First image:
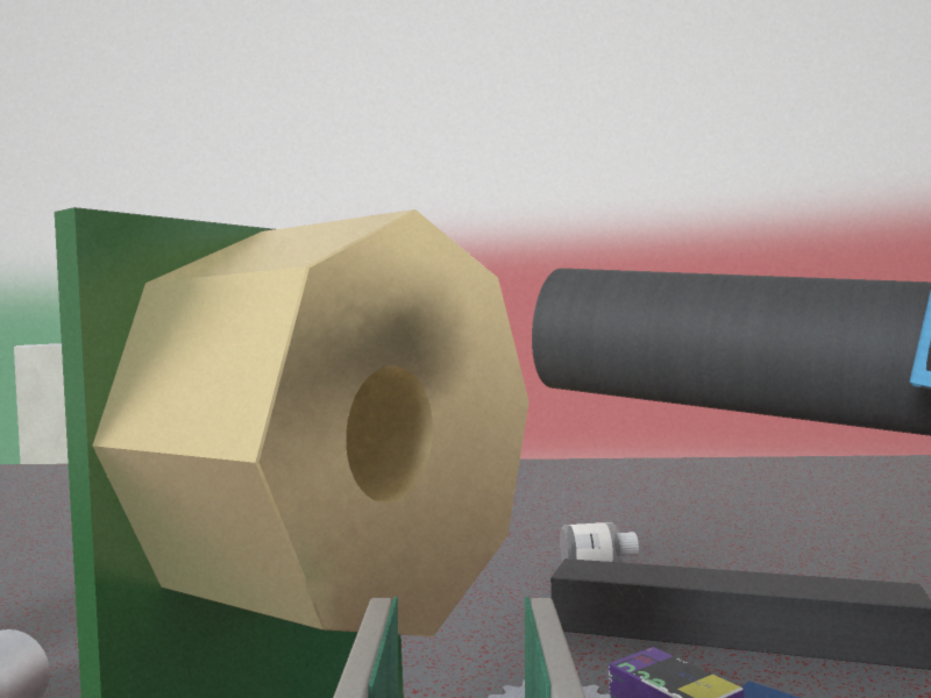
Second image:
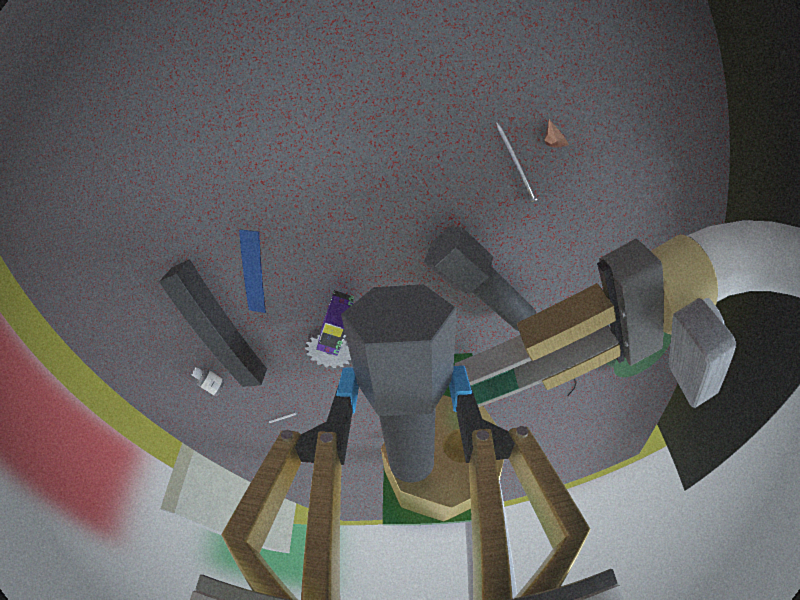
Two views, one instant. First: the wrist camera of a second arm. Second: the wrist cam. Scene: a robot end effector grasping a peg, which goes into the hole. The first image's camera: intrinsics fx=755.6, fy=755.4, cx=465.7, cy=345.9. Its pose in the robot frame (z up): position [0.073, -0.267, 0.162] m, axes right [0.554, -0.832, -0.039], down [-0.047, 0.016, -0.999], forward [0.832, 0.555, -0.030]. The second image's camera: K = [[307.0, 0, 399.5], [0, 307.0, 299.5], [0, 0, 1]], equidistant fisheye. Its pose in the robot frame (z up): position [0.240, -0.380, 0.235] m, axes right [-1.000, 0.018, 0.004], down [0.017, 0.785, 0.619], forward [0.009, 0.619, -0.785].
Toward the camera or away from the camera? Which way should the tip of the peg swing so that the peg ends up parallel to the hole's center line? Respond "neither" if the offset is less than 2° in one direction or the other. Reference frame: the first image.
away
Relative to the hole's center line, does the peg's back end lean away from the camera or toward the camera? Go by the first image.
away
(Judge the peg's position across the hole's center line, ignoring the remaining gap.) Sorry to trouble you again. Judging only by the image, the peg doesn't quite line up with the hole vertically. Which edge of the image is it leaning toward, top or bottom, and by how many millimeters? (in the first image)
Top, 24 mm
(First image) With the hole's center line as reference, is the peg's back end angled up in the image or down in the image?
down
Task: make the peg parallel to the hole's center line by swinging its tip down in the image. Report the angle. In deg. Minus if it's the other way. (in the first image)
+6
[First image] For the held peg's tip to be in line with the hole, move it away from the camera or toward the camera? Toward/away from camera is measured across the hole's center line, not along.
toward
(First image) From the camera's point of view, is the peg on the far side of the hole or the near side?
The far side
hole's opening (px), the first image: (392, 433)
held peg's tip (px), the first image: (558, 328)
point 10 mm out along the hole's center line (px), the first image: (430, 436)
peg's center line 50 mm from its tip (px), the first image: (781, 346)
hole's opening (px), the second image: (461, 445)
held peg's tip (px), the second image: (411, 463)
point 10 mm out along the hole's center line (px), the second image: (463, 439)
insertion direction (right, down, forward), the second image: [0.02, 0.79, 0.62]
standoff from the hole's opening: 21 mm
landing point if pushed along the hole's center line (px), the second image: (411, 473)
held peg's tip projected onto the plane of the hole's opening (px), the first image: (484, 330)
